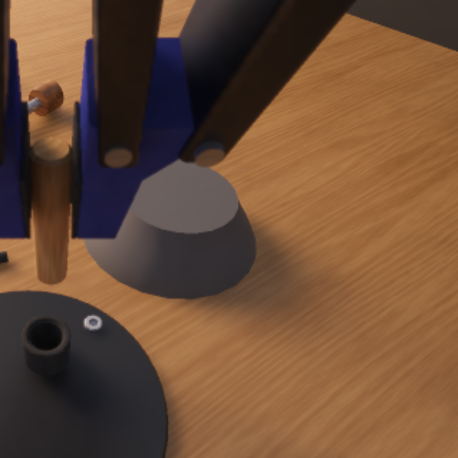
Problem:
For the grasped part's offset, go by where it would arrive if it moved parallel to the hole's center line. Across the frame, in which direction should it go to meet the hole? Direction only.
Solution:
left
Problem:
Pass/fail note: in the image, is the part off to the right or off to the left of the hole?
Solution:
Off to the right
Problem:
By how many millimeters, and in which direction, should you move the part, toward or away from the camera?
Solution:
15.8 mm toward the camera
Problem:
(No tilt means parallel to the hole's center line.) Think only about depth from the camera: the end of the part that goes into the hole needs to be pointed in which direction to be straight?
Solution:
Toward the camera
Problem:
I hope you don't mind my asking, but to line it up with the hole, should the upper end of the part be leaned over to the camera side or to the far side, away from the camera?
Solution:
Far side
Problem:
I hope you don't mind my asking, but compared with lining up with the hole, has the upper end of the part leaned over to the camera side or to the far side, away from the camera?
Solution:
Camera side
